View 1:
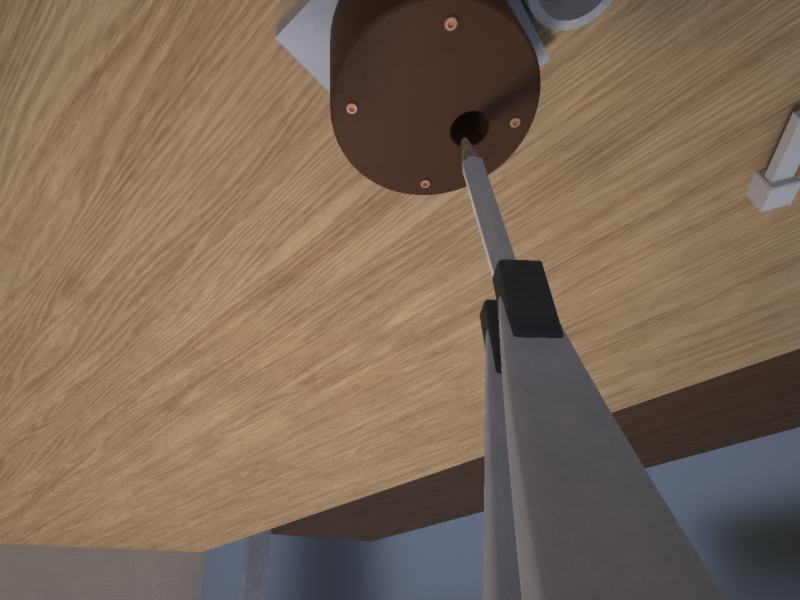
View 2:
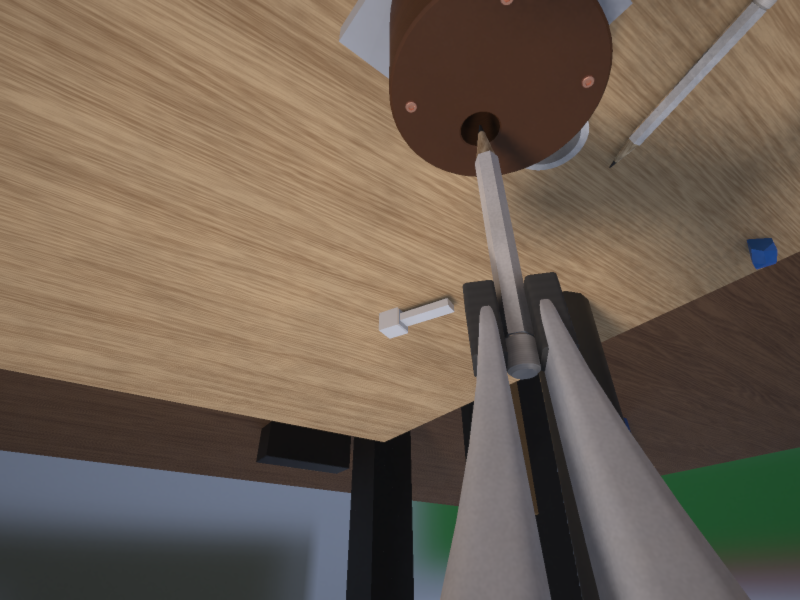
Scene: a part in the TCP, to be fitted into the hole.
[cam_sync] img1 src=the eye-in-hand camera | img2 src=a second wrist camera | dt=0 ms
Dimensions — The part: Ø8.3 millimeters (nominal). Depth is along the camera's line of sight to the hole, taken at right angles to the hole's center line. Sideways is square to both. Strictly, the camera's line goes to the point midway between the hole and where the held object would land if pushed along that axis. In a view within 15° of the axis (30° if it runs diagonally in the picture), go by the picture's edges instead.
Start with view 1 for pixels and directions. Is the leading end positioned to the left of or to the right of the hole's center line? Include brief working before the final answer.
Leading end at [462, 133], hole at [470, 130]
Gap along the axis ≈ 1.9 mm
Pushed straight in, it lands at [461, 130]
Its miss has a component of 8.3 px left
Scale that way ≈ 2.66 px/mm
Offset = 8.3 / 2.66 = 3.1 mm
So: left
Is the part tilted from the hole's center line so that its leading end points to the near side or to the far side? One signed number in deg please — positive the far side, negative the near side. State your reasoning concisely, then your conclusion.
If it were straight, the part would be seen about 35° from end-on
It's seen about 35° from end-on
Its back end leans 35 - 35 = 0°
So: 0
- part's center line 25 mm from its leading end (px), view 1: [475, 174]
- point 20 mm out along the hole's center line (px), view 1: [480, 161]
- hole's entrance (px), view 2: [480, 130]
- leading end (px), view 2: [480, 125]
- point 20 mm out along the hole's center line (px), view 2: [486, 164]
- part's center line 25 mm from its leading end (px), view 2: [487, 169]
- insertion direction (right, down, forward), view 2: [-0.01, -0.83, 0.56]
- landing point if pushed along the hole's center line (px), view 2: [479, 122]
